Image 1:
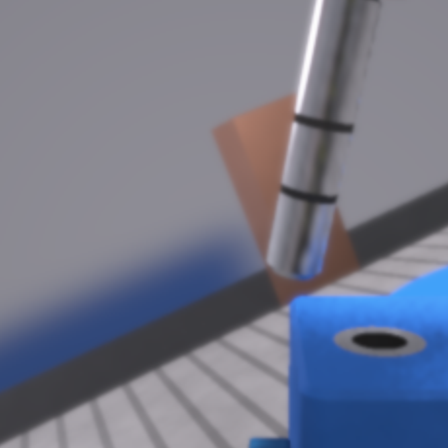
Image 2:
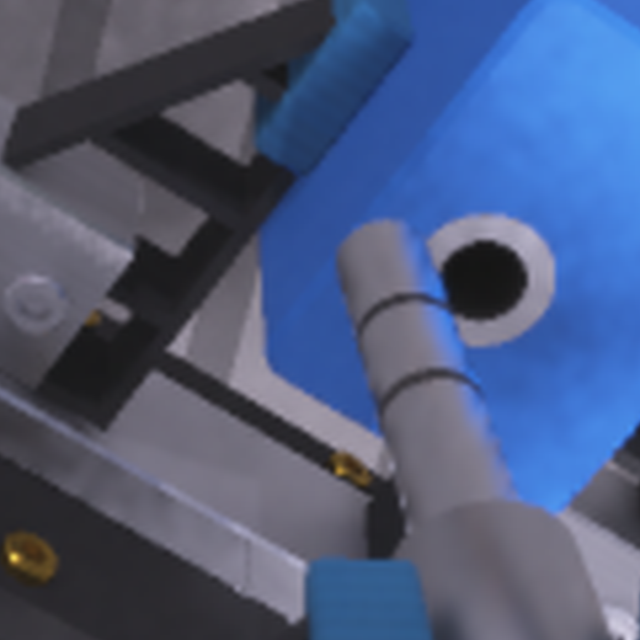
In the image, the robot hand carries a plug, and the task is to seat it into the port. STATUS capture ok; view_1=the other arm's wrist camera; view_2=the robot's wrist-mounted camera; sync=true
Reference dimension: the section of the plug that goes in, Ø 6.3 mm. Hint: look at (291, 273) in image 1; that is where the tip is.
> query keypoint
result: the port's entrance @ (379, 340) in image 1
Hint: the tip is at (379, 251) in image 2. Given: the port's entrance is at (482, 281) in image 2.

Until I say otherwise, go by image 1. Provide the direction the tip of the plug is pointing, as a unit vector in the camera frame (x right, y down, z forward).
[-0.18, 0.91, 0.36]
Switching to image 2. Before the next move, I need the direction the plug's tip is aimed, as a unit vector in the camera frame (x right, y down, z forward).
[-0.08, -0.56, 0.82]
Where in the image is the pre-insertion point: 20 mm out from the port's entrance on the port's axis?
(525, 422)
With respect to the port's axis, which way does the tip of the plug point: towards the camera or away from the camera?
towards
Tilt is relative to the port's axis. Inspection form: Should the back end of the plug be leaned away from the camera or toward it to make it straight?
The back end should be leaned 11° toward the camera.
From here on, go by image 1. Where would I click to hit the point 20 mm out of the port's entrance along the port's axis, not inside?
(388, 166)
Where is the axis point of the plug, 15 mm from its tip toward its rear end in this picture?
(320, 141)
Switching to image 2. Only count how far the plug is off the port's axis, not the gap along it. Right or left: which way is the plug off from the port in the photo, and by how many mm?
Left, 6.3 mm
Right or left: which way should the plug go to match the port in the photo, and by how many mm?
Right, 6.3 mm
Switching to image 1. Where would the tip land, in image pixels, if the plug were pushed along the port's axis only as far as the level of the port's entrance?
(290, 339)
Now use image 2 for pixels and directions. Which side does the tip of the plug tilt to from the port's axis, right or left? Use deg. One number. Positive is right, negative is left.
-3
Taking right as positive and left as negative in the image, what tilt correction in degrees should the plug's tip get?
3°
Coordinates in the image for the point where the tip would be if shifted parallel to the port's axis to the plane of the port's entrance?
(370, 202)
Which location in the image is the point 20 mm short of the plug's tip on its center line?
(442, 448)
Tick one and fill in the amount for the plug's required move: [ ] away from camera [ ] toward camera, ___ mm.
Away from camera, 8.2 mm
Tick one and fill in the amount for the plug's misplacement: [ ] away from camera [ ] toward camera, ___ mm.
Toward camera, 8.2 mm
